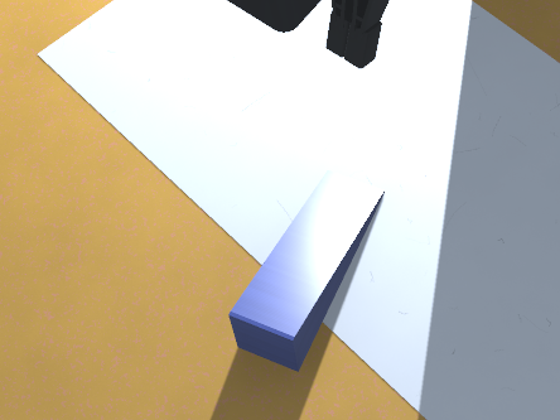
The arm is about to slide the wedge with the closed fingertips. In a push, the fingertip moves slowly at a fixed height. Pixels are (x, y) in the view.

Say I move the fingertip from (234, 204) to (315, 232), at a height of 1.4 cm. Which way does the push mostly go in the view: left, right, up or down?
right

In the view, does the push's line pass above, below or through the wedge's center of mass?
Above it

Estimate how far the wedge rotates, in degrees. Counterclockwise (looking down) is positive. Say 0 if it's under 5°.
-24
